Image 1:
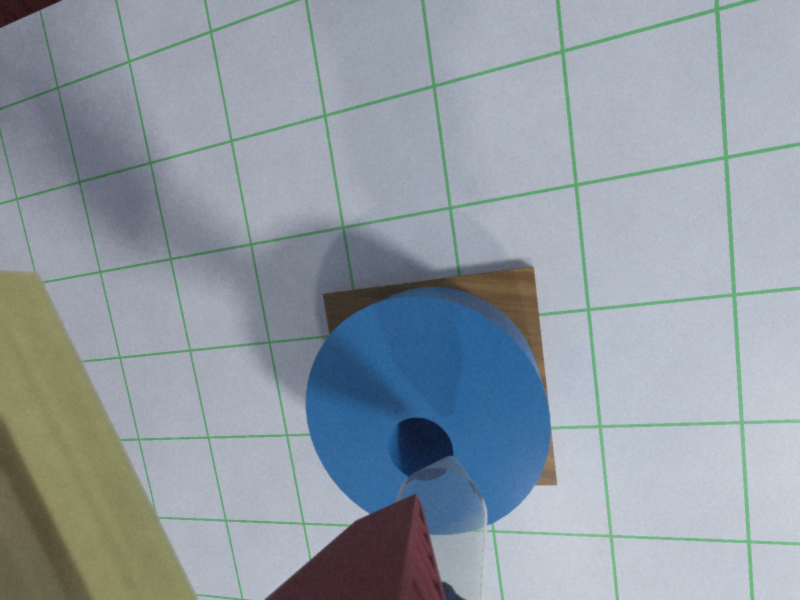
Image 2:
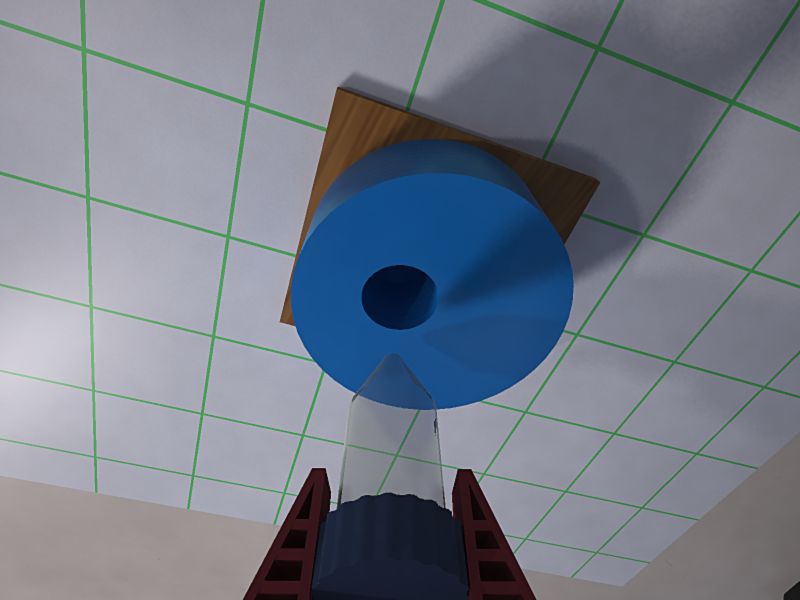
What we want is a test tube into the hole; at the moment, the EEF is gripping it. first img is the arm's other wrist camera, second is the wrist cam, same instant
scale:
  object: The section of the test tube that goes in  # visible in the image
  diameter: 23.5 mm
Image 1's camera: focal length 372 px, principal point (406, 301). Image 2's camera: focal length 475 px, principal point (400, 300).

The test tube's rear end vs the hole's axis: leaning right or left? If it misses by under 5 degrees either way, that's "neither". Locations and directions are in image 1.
neither

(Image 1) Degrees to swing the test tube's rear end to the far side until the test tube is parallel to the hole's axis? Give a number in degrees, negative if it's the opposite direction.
0

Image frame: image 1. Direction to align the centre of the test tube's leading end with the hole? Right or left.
Left

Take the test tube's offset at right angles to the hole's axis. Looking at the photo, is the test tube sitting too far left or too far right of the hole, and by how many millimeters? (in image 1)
Too far right, 11 mm

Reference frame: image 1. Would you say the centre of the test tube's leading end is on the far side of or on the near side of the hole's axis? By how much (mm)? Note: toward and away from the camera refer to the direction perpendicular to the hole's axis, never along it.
Near side, 7 mm
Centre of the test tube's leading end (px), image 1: (451, 464)
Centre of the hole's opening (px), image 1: (419, 449)
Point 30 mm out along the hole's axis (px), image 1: (397, 504)
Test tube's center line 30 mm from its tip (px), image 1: (435, 535)
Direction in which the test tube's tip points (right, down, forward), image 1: [0.24, -0.13, 0.96]
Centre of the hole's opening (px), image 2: (399, 298)
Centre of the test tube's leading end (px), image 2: (393, 360)
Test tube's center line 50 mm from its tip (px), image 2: (391, 513)
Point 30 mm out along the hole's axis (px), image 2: (400, 361)
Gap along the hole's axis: 14 mm
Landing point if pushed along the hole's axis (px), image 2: (393, 333)
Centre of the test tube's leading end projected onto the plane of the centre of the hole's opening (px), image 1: (456, 442)

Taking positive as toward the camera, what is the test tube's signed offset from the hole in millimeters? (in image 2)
-13 mm

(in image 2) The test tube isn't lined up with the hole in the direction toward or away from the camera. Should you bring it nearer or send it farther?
Nearer

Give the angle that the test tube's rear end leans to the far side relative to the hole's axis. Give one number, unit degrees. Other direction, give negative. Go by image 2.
0
